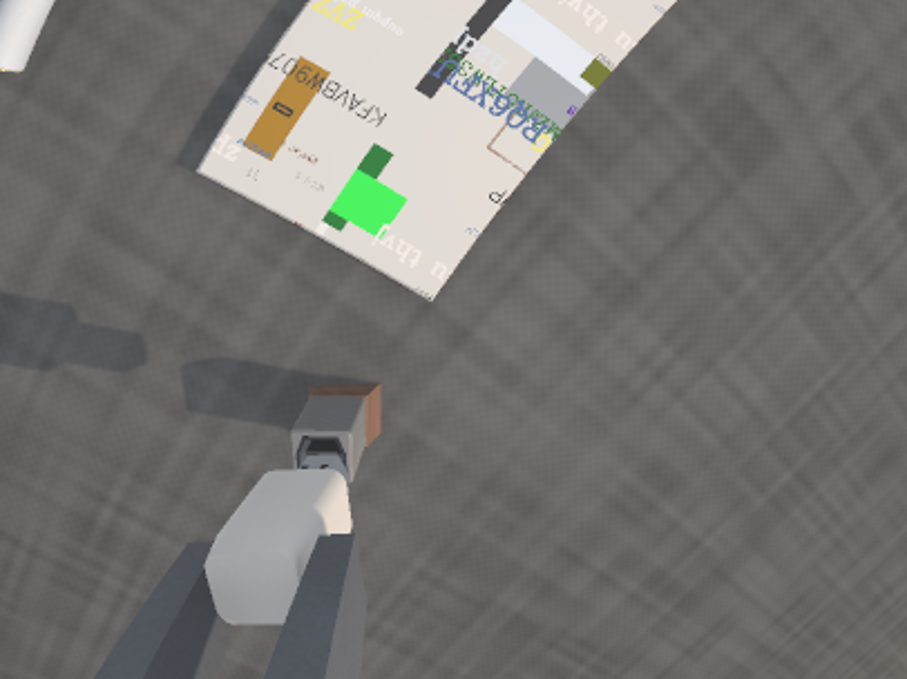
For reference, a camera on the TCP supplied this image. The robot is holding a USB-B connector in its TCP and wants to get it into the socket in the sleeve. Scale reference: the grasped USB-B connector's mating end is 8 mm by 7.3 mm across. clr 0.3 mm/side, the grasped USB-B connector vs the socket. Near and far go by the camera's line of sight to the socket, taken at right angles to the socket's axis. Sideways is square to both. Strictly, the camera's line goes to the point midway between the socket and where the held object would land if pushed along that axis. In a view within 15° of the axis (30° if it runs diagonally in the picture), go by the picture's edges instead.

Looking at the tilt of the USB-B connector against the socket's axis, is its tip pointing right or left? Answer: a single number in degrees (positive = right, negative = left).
5
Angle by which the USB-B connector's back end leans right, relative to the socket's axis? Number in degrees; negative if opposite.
-5
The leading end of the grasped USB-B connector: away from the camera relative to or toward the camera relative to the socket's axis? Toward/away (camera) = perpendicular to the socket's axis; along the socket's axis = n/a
toward
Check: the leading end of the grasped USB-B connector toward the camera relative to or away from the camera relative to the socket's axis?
toward
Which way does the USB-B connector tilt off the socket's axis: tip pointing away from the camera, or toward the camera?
away
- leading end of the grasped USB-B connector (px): (325, 473)
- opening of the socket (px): (321, 458)
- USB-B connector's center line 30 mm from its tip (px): (272, 559)
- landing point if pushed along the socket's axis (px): (338, 442)
